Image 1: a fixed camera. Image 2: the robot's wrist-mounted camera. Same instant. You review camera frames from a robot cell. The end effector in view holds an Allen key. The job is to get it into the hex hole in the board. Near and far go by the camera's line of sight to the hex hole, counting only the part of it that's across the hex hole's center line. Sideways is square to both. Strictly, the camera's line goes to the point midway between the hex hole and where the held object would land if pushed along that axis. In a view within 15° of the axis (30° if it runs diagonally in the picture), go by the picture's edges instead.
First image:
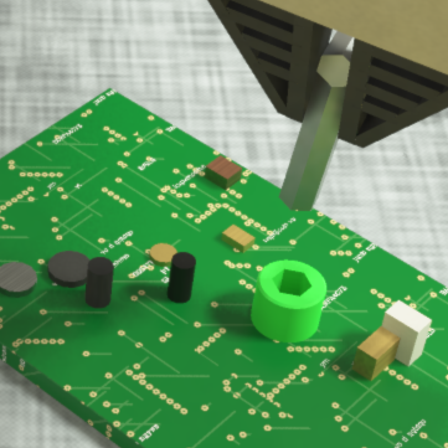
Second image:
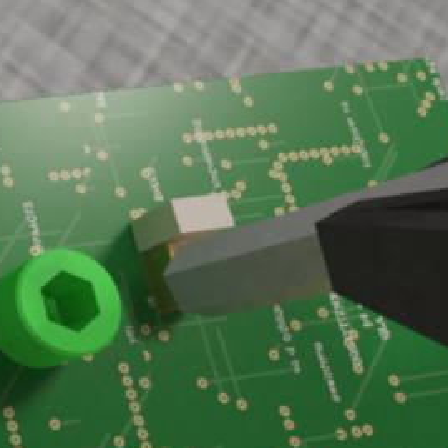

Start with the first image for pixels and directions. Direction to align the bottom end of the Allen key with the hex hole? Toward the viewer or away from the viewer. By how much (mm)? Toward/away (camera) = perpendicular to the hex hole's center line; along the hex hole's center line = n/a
2.2 mm away

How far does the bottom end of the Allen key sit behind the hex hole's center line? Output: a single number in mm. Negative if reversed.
-2.2

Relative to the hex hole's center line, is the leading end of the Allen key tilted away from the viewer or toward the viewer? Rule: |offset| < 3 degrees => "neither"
away

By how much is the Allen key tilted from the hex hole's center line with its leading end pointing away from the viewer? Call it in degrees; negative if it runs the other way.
7

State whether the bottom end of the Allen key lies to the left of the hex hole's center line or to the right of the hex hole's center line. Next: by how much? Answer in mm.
1.7 mm left

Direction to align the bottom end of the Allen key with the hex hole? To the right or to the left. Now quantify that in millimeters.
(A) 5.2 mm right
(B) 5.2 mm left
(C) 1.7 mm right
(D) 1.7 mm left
C

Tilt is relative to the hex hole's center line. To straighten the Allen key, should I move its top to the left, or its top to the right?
Top to the left

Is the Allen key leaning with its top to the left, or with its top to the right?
Top to the right

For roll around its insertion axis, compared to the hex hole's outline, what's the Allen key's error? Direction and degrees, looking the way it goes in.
Counterclockwise 16°

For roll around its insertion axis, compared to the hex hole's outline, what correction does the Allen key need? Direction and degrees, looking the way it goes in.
Clockwise 16°
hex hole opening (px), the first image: (292, 282)
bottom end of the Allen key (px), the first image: (297, 199)
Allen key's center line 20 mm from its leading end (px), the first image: (327, 110)
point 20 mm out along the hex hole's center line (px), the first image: (310, 192)
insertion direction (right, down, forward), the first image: [-0.02, 0.73, 0.69]
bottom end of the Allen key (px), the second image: (192, 282)
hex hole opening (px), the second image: (70, 301)
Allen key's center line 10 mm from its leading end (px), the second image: (295, 256)
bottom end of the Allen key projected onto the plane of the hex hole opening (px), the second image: (73, 328)
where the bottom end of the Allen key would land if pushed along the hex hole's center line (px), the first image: (279, 289)

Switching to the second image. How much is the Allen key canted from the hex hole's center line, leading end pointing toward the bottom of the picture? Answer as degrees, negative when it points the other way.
-5

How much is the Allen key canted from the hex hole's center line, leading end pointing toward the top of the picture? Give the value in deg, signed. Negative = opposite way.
5
